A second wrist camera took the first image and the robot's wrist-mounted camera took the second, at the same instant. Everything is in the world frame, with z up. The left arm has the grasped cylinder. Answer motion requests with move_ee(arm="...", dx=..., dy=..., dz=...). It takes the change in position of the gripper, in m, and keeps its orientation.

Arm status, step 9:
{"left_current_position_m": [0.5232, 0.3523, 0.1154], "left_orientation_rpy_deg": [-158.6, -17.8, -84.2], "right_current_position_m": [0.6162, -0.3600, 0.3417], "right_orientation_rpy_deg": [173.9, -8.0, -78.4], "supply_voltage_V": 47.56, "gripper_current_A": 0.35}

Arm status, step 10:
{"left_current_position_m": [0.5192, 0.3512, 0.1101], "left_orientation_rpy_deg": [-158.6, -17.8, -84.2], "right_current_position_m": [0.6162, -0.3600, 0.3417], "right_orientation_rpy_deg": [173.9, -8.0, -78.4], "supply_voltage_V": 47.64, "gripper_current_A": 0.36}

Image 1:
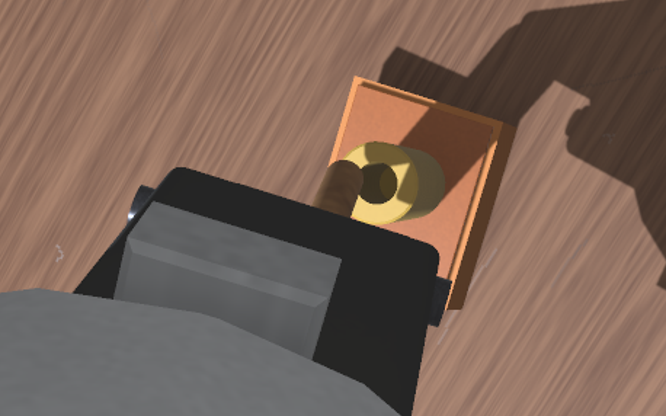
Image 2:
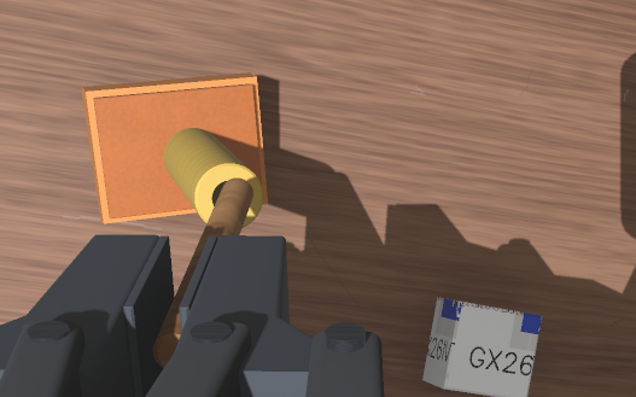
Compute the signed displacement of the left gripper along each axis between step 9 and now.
[-0.0040, -0.0011, -0.0053]
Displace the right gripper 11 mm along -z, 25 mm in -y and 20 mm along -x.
move_ee(arm="right", dx=-0.0200, dy=-0.0250, dz=-0.0110)
